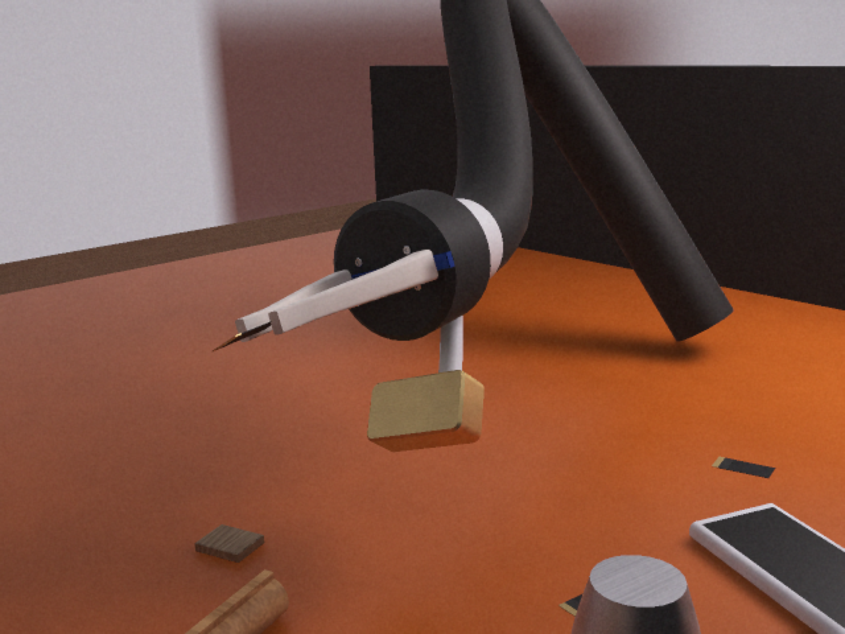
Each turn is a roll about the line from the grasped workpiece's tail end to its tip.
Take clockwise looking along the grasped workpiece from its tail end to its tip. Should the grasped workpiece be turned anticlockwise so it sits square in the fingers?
yes
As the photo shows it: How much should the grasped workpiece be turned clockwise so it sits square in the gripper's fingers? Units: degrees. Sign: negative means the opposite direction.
+15
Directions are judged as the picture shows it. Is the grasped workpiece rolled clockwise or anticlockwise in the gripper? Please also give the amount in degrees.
15 deg anticlockwise
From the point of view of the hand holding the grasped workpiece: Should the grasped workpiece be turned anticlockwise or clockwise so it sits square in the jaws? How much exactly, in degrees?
15 deg anticlockwise
